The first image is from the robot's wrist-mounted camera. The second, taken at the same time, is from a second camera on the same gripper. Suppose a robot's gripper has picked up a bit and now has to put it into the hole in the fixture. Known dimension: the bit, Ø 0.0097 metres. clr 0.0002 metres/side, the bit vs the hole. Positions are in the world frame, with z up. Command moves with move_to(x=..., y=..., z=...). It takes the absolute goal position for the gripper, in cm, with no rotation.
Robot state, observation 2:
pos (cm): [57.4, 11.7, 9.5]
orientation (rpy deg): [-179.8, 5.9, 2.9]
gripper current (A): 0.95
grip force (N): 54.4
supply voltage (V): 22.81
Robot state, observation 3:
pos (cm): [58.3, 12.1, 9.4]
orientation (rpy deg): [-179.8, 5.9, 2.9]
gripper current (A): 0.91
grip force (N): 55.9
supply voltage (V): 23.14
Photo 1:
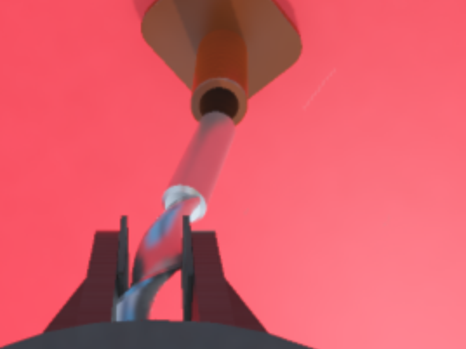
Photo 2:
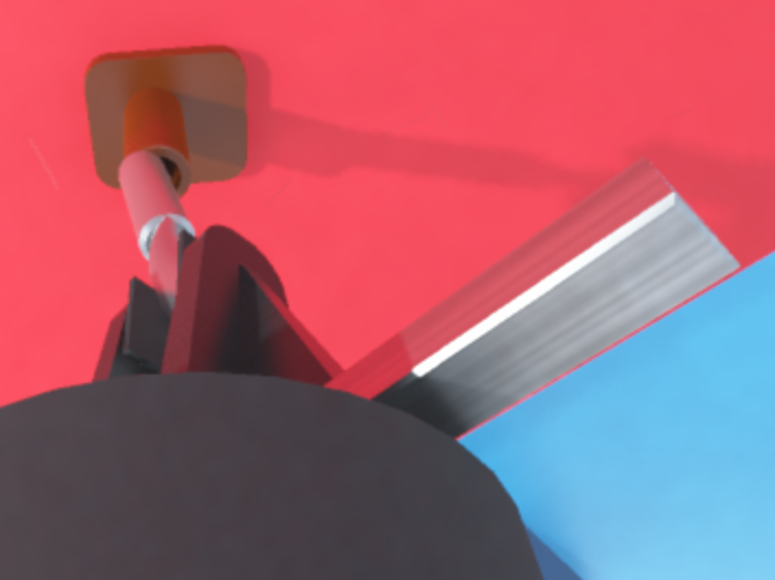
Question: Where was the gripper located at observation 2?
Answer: [57.4, 11.7, 9.5]

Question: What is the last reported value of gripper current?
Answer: 0.91 A

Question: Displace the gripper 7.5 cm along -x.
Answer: move_to(x=50.8, y=12.1, z=9.4)
